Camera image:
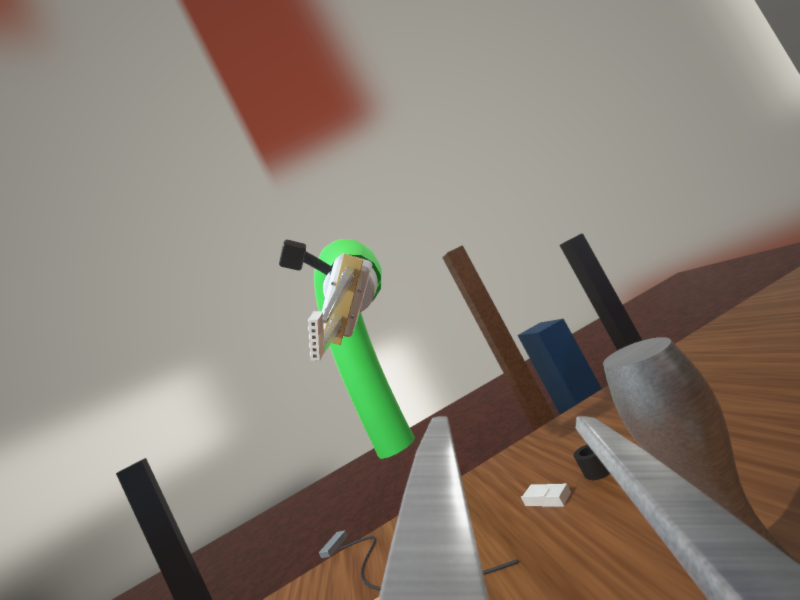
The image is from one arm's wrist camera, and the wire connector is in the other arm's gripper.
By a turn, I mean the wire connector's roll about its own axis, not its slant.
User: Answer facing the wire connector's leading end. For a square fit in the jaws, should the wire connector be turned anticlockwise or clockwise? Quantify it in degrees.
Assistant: clockwise, 15.6 degrees

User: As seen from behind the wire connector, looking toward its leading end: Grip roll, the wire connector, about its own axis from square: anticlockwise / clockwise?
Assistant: clockwise
